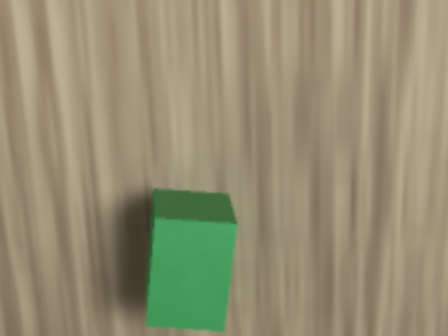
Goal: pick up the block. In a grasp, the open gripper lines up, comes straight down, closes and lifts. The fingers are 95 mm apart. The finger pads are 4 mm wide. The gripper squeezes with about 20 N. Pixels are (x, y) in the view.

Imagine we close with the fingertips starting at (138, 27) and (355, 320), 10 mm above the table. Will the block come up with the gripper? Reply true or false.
false
